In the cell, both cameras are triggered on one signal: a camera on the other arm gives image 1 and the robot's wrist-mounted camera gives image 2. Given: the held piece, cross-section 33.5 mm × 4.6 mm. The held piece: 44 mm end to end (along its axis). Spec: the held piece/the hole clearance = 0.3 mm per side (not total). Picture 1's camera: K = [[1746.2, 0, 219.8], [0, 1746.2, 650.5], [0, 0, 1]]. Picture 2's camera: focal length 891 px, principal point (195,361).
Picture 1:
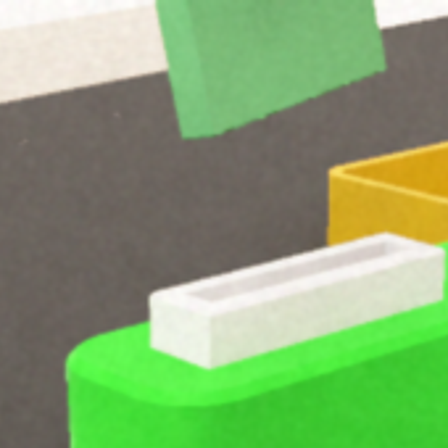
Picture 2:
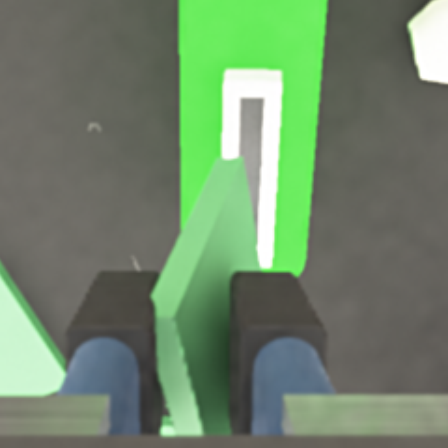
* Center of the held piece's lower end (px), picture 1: (289,103)
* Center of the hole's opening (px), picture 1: (303,270)
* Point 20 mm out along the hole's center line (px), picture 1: (305,100)
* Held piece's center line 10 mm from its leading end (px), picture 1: (272,13)
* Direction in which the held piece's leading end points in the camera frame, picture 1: [0.20, 0.89, 0.40]
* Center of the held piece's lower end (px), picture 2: (245,240)
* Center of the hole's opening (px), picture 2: (249,180)
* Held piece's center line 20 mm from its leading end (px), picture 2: (220,307)
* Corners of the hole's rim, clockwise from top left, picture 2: (238,95), (266,96), (258,256), (233,255)
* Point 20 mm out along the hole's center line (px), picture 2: (247,228)
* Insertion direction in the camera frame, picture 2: [0.07, -0.59, 0.80]
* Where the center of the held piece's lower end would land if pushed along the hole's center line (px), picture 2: (247,191)
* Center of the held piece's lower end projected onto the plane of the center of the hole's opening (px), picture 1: (287,273)
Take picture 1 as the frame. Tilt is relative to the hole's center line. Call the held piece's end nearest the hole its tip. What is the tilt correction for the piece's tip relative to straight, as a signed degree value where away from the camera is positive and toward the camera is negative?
+4°
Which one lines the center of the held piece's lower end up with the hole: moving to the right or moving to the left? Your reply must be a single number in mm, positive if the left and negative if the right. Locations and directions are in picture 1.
-2
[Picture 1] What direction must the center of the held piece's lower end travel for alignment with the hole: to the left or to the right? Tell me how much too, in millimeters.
Right, 2 mm
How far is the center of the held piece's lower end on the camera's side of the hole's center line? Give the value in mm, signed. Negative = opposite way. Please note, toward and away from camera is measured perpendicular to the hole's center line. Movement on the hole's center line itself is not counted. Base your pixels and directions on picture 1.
1
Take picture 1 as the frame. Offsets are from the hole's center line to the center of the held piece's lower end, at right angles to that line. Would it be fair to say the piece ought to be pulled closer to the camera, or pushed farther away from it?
pushed
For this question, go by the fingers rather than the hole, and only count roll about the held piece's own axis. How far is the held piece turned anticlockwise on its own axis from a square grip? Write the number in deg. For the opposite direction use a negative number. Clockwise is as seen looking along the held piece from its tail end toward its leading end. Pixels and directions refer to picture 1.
11
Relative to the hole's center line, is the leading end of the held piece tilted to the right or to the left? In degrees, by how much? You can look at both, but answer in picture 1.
Right, 12 deg
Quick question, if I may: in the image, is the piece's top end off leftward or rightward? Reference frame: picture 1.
It is off 12° leftward.
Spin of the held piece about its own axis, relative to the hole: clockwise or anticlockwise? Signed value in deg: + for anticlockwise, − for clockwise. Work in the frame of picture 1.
10
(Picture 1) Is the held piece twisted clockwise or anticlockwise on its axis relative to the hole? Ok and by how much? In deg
Anticlockwise, 10 deg
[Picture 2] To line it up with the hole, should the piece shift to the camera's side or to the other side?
the camera's side
